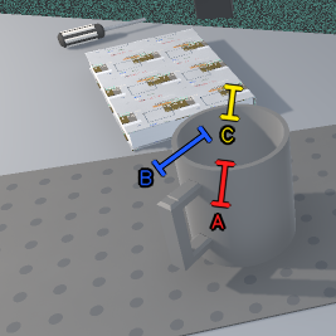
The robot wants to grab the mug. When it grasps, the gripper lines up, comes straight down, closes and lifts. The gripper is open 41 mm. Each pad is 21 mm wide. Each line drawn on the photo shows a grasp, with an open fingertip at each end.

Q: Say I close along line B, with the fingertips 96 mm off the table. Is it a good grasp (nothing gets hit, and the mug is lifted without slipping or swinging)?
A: No.
